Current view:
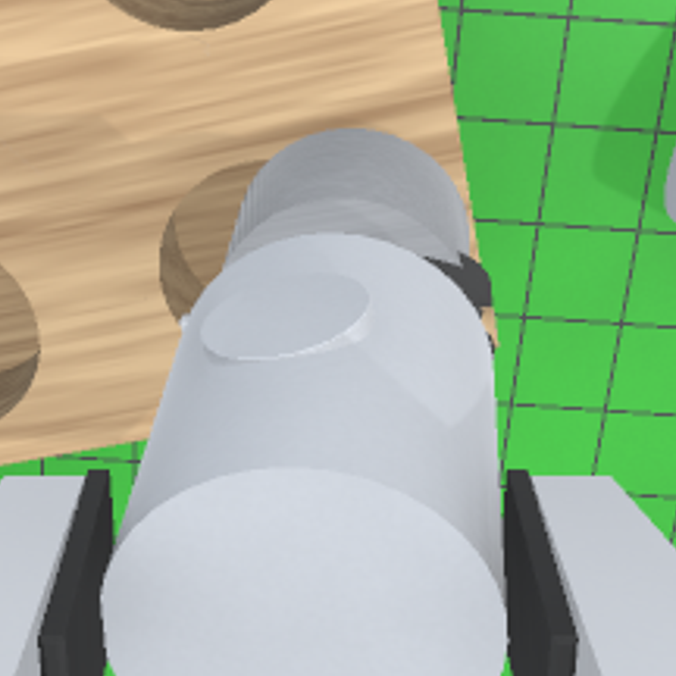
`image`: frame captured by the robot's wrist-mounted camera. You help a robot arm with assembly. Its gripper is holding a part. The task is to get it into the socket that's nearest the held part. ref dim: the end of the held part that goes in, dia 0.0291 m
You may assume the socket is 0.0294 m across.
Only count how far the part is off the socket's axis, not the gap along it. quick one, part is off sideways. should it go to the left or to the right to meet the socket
to the left
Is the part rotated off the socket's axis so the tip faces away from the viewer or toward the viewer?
toward
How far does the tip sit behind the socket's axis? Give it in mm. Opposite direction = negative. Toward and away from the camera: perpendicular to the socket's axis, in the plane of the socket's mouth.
-6
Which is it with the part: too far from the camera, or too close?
Too close to the camera, 6 mm.
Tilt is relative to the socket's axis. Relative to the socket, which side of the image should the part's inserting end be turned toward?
Left
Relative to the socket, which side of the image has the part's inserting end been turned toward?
Right
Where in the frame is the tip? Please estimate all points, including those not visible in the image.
[353, 234]
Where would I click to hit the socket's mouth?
[272, 270]
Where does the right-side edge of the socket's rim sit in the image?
[385, 276]
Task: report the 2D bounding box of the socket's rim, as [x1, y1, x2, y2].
[159, 159, 385, 373]
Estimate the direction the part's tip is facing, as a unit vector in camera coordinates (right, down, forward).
[0.08, -0.56, 0.83]
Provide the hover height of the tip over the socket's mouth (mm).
2 mm
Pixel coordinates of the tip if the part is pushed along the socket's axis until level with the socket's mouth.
[353, 228]
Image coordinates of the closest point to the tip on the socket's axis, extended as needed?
[271, 276]
